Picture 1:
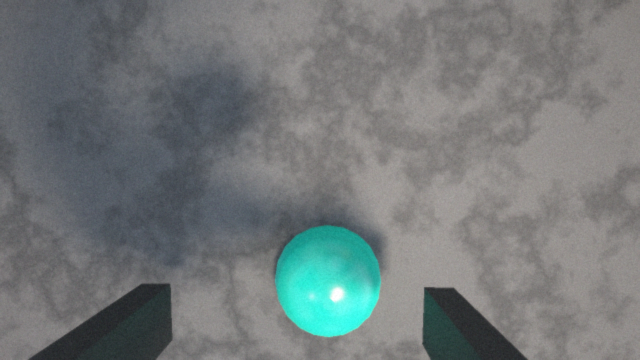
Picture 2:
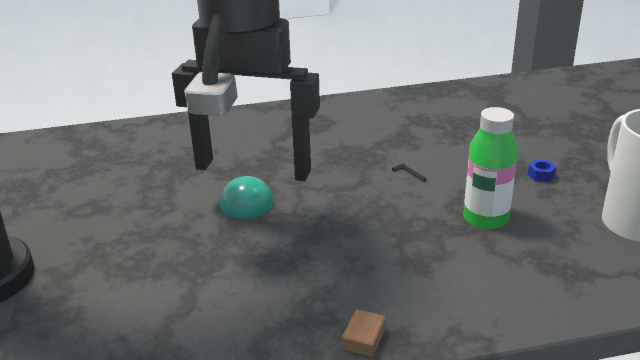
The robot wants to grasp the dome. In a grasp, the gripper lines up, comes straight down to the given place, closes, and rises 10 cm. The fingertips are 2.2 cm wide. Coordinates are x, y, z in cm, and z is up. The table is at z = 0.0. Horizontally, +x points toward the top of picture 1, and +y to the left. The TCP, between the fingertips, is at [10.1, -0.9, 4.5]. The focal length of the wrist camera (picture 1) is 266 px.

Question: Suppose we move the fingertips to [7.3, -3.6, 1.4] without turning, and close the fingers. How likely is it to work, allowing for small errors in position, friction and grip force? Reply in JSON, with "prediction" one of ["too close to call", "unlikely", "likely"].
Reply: {"prediction": "unlikely"}

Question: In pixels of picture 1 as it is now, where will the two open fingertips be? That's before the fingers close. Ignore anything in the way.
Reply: [263, 329] and [451, 332]

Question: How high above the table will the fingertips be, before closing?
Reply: 1.4 cm

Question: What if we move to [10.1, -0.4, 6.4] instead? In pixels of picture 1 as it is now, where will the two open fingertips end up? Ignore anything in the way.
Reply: [126, 341] and [428, 346]

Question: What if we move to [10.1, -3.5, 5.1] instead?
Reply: [236, 320] and [503, 324]

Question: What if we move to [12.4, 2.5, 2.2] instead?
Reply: [129, 233] and [332, 236]

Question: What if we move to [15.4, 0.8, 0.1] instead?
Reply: [186, 169] and [363, 170]

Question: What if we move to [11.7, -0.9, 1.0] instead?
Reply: [211, 242] and [396, 244]
